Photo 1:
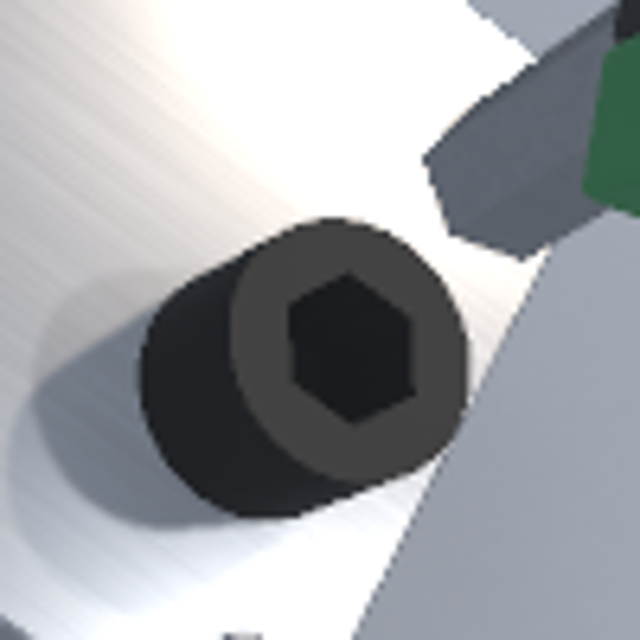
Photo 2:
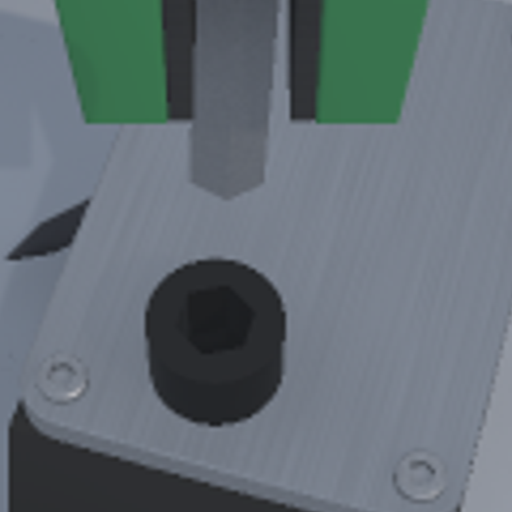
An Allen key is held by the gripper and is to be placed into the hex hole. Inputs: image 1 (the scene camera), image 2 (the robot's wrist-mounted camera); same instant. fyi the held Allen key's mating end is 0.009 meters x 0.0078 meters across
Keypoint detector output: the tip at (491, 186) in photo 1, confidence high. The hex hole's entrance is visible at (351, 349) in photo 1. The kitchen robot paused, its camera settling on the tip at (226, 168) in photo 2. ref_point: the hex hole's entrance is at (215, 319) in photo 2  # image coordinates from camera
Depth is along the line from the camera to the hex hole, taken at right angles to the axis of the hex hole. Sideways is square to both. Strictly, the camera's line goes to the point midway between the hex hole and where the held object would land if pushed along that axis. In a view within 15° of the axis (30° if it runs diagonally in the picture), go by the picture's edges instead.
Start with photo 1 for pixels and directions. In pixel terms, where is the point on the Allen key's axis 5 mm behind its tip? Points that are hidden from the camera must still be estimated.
(539, 155)

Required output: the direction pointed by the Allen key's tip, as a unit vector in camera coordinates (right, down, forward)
[-0.26, 0.31, 0.91]

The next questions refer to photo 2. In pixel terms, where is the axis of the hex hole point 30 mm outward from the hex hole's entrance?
(211, 181)

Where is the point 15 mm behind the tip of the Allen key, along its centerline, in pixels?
(231, 80)

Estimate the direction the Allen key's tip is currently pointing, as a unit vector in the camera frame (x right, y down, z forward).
[-0.03, 0.63, 0.77]

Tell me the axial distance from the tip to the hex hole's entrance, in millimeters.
23.6

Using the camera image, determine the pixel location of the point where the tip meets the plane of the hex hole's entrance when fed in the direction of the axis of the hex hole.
(228, 277)

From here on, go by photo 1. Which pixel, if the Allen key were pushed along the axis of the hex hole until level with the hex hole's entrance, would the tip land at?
(273, 296)

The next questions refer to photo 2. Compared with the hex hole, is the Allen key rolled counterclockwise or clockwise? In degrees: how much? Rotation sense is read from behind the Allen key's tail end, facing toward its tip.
16.8° counterclockwise

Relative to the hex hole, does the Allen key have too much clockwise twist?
No.

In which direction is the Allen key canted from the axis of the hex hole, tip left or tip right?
Left

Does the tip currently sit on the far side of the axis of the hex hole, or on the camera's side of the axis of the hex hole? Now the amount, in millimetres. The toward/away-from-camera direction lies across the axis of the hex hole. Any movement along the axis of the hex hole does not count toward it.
5.6 mm to the far side

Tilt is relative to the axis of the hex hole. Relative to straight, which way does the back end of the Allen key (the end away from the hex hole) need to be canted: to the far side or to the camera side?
Camera side
